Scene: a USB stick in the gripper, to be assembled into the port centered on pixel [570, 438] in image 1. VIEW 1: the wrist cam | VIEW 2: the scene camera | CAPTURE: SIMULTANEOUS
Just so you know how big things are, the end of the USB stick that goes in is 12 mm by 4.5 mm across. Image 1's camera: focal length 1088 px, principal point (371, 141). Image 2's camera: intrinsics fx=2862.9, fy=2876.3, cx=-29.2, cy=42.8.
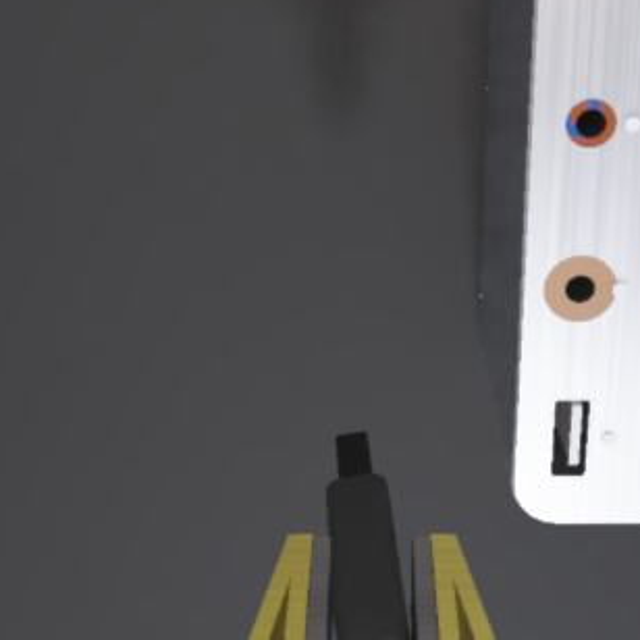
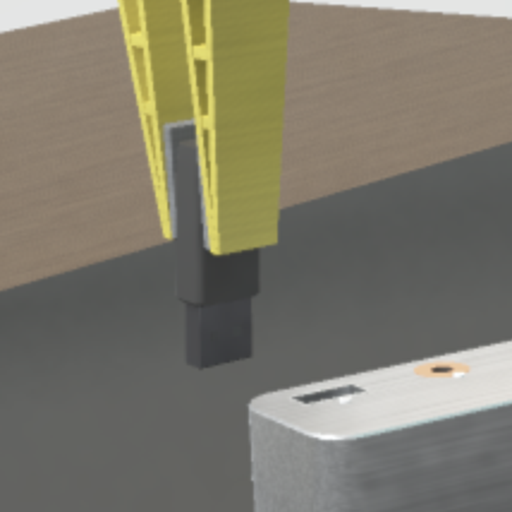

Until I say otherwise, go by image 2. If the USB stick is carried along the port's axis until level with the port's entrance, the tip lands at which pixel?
(219, 362)

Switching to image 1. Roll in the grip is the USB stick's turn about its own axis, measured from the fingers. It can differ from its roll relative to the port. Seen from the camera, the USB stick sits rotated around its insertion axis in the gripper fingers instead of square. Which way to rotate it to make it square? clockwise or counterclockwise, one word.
clockwise

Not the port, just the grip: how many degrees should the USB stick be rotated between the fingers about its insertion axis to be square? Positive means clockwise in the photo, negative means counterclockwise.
7°

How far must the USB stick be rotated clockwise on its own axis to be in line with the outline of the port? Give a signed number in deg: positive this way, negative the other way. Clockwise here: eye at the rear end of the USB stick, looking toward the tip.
7

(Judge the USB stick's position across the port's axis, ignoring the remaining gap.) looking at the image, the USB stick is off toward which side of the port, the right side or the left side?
the left side

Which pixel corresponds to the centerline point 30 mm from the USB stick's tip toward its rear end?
(372, 618)

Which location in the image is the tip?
(356, 468)

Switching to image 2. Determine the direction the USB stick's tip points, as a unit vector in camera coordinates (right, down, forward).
[0.03, 0.98, 0.20]

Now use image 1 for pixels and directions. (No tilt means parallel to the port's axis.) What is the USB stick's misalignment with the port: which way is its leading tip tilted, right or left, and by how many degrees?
Left, 4 degrees

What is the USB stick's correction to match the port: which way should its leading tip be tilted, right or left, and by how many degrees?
Right, 4 degrees

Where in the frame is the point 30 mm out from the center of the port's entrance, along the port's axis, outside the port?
(618, 588)

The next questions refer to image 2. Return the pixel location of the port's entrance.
(329, 394)

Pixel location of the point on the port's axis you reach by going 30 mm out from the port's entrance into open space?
(319, 224)

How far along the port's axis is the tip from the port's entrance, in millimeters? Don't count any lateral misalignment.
0.4 mm

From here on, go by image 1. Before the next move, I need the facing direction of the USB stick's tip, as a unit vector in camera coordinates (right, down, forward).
[-0.07, -0.29, 0.95]

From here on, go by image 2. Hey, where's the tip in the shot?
(219, 360)

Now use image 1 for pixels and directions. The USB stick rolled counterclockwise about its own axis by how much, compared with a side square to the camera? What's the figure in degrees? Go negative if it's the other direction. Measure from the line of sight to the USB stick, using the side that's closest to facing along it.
2

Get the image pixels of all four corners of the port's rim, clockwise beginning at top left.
(554, 400), (590, 399), (585, 476), (550, 476)

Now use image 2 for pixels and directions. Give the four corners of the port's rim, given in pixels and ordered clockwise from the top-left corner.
(290, 397), (351, 384), (367, 390), (305, 404)

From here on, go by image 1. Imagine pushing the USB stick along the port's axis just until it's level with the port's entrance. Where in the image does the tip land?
(356, 467)

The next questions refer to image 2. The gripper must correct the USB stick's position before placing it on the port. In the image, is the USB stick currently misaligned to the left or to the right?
To the left

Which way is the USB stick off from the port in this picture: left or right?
left
